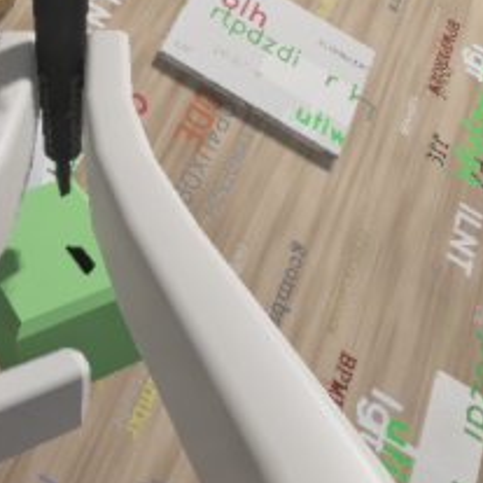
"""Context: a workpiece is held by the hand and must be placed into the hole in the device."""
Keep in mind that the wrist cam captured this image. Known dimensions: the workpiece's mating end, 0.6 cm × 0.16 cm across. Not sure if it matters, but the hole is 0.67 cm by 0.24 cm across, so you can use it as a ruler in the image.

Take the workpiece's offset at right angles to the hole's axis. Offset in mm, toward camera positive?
-6.0 mm

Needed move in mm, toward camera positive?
6.0 mm

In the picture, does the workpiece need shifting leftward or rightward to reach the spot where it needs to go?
It needs shifting rightward.

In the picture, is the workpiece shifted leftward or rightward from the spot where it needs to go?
It's shifted leftward.

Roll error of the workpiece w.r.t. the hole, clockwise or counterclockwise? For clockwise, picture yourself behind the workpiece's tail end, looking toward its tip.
clockwise

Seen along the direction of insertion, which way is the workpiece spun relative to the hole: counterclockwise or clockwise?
It's spun clockwise.

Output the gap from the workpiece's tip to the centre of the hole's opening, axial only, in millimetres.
8.6 mm

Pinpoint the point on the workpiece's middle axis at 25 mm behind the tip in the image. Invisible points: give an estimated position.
(60, 27)

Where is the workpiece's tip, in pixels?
(63, 185)

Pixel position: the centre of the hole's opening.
(81, 258)

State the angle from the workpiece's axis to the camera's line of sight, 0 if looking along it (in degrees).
53 degrees

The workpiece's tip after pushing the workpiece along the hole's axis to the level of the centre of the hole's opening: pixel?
(64, 231)
